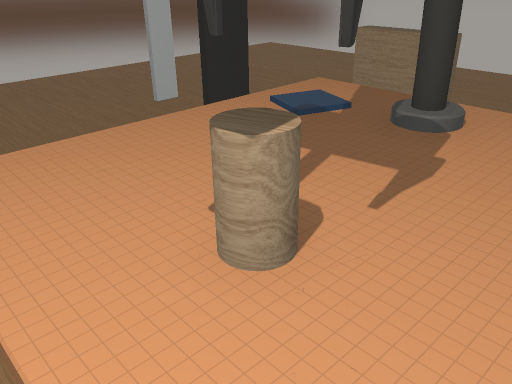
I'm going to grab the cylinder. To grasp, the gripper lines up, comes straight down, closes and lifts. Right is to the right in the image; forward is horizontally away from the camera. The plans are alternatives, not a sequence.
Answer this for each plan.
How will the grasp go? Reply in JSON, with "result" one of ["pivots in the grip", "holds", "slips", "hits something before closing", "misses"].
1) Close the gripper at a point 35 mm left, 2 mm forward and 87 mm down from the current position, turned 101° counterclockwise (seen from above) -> {"result": "slips"}
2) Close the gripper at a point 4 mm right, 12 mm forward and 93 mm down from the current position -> {"result": "slips"}
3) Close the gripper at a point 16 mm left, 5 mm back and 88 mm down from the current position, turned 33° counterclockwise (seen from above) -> {"result": "holds"}
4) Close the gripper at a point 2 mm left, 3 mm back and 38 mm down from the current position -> {"result": "misses"}
